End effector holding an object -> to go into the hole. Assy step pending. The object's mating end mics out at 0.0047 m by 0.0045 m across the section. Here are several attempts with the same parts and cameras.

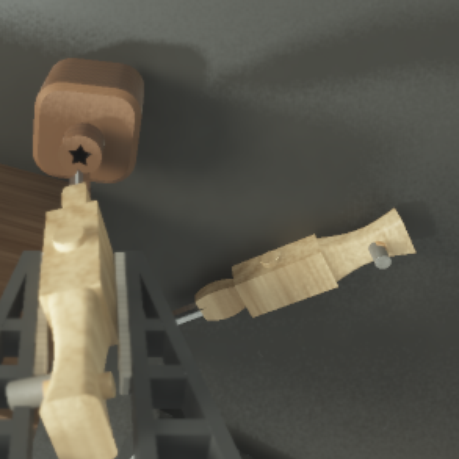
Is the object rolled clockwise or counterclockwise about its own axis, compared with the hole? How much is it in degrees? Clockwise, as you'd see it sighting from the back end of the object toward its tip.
Counterclockwise, 20 degrees
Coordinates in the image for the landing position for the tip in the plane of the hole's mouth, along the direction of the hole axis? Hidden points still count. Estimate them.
(86, 157)
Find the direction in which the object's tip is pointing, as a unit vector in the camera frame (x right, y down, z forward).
[0.00, -0.47, 0.88]
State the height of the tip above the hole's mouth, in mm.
11.1 mm

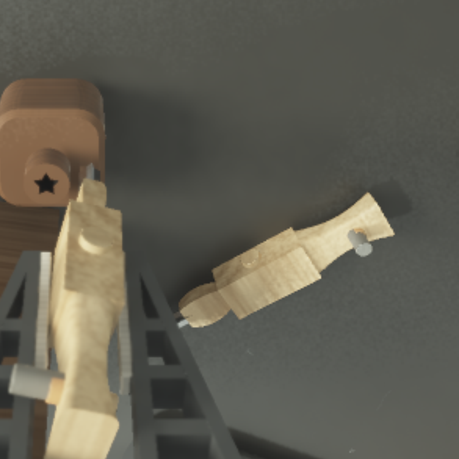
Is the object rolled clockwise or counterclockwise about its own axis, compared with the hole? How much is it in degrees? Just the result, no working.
Clockwise, 14 degrees
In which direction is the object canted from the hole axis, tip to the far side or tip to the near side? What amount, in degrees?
Near side, 3 degrees
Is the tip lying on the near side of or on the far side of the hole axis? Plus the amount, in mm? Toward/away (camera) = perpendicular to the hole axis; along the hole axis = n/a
Near side, 4.0 mm
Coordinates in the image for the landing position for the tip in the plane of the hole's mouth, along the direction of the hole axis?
(89, 170)
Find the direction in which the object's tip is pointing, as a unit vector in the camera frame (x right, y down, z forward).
[0.02, -0.51, 0.86]
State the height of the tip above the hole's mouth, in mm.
0.3 mm

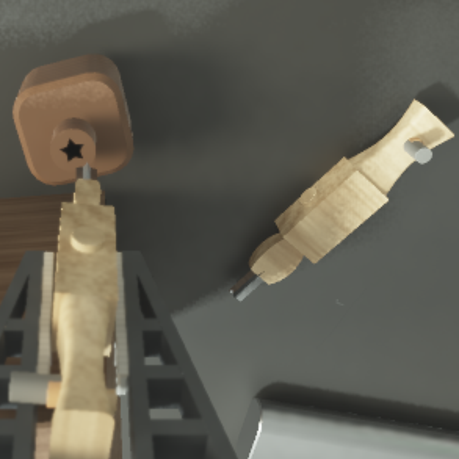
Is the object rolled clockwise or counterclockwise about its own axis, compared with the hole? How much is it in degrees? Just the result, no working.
Clockwise, 20 degrees
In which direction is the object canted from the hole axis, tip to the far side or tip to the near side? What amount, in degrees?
Near side, 8 degrees
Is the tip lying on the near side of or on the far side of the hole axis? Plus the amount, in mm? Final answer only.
Far side, 2.7 mm
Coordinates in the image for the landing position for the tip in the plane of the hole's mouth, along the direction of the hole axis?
(86, 162)
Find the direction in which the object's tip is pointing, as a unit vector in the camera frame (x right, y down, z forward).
[0.02, -0.51, 0.86]
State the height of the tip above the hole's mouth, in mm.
5.3 mm

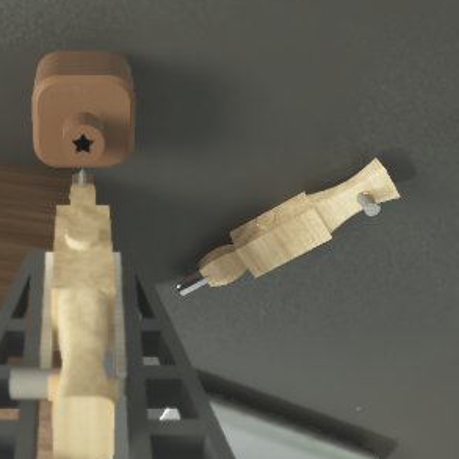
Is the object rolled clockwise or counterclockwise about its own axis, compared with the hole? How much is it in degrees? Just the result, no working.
0 degrees
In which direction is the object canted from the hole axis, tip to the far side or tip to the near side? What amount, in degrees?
0 degrees
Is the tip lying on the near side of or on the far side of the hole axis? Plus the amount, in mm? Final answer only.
0.0 mm
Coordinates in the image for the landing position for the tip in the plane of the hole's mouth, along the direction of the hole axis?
(82, 144)
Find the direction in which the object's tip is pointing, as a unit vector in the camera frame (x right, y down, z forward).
[0.00, -0.47, 0.88]
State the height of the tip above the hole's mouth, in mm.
17.7 mm

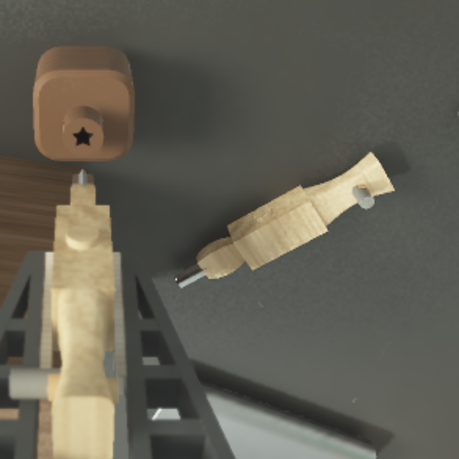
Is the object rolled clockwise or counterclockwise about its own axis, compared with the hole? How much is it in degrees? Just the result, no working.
0 degrees
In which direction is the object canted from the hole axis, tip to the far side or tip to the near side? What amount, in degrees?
0 degrees
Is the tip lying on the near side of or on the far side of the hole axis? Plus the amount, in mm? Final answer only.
0.0 mm
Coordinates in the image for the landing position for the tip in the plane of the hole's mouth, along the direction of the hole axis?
(83, 137)
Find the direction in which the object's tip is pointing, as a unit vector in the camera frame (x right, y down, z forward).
[0.00, -0.47, 0.88]
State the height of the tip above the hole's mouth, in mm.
22.0 mm

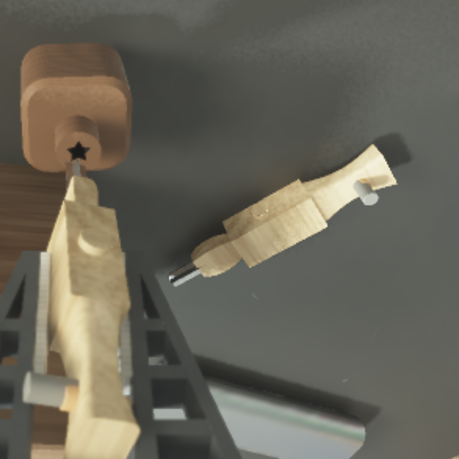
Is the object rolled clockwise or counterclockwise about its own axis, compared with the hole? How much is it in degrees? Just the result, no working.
Clockwise, 16 degrees
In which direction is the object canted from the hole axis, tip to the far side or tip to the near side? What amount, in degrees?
0 degrees
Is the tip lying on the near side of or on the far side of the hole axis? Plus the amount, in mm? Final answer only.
Near side, 0.6 mm
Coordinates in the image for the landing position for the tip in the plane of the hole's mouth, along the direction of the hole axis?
(72, 150)
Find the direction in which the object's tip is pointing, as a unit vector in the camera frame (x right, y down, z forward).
[-0.06, -0.55, 0.84]
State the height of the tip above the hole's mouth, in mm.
7.1 mm
